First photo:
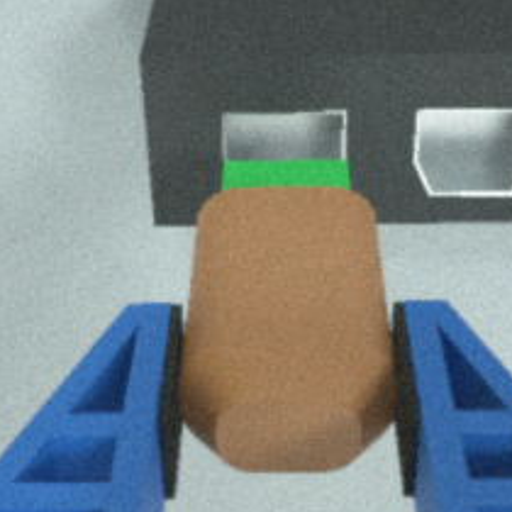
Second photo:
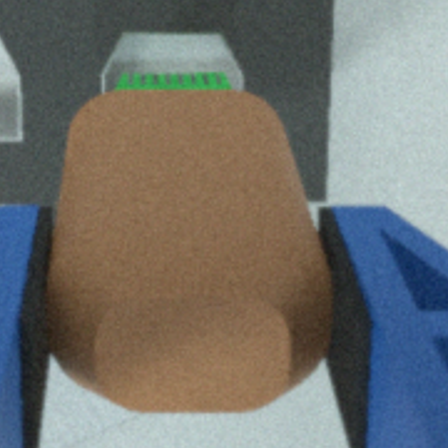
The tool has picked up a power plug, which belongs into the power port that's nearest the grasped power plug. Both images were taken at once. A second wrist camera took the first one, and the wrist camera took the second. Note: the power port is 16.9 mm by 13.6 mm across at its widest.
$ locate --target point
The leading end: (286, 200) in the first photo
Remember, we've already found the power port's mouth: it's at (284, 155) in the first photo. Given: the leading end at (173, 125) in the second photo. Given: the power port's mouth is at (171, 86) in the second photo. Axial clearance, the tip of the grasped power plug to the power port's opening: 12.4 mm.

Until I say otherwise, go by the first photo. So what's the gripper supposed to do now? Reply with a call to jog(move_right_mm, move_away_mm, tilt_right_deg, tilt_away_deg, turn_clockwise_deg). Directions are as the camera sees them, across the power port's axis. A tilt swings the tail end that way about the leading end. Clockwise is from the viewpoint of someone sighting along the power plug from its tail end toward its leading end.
jog(-0.2, 0.1, 0, 0, 0)
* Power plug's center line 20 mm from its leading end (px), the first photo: (287, 288)
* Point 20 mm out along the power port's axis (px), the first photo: (284, 232)
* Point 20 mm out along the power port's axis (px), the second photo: (177, 152)
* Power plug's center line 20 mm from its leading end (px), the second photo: (180, 204)
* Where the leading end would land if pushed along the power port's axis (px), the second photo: (170, 87)
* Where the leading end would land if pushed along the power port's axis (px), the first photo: (285, 155)
